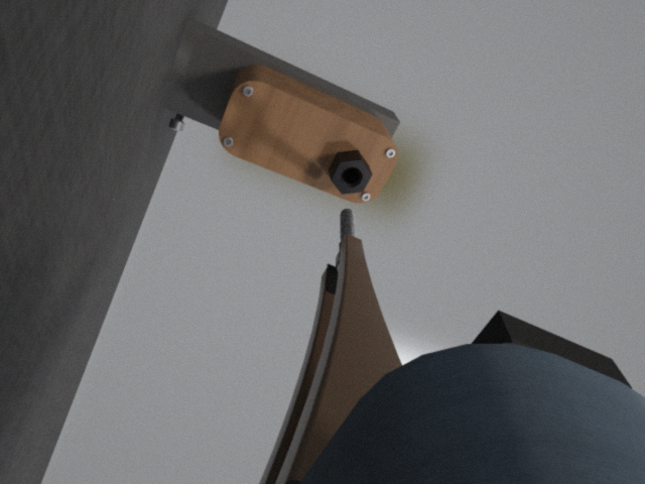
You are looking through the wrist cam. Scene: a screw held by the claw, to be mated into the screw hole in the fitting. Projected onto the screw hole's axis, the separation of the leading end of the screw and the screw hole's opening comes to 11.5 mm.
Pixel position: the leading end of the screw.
[347, 214]

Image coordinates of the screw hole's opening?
[351, 177]

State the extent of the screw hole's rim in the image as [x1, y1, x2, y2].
[342, 169, 360, 185]

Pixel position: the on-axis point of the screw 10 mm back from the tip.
[347, 224]

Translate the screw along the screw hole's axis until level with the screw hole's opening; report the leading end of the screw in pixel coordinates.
[343, 201]

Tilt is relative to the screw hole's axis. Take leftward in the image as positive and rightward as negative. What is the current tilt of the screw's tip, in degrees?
-5.2°

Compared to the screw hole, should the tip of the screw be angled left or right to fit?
Left.

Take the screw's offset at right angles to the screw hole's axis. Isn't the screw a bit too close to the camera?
No

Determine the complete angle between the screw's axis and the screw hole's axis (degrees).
6.9
